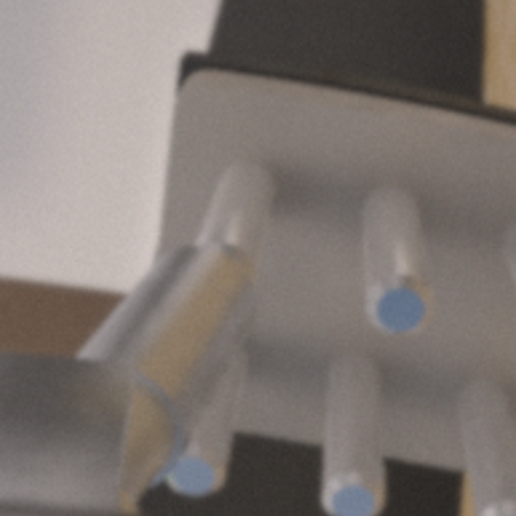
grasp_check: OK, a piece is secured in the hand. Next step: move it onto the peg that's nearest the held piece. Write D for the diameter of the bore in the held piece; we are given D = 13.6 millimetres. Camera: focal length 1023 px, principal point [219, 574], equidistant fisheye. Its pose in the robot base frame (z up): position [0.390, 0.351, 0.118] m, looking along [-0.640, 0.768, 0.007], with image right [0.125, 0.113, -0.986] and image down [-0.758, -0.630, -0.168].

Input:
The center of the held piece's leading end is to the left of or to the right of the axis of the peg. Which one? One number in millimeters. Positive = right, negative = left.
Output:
-2.4
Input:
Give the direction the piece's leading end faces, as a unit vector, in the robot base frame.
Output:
[0.00, 0.99, -0.13]
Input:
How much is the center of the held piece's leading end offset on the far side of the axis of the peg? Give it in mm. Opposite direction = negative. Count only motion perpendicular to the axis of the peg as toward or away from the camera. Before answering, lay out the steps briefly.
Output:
Leading end at [199, 300], peg at [220, 278]
Gap along the axis ≈ 19.4 mm
Pushed straight on, it lands at [213, 259]
Its miss has a component of 16.2 px to the near side
Scale that way ≈ 4.84 px/mm
Offset = 16.2 / 4.84 = 3.3 mm
Final answer: -3.3
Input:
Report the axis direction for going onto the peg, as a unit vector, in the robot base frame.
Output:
[0.00, 1.00, 0.00]
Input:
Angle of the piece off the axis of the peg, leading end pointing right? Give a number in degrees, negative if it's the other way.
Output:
8
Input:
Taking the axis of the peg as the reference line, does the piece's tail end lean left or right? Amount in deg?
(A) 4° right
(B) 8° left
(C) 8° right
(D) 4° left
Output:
B
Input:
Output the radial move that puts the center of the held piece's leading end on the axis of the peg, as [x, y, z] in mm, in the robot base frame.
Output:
[-3.7, 0.0, -1.8]
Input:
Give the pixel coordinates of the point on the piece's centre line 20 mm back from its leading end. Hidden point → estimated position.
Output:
[165, 350]
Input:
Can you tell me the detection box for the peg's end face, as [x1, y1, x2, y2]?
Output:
[196, 255, 244, 300]
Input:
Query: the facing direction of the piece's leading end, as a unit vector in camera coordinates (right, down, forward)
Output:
[0.24, -0.61, 0.76]
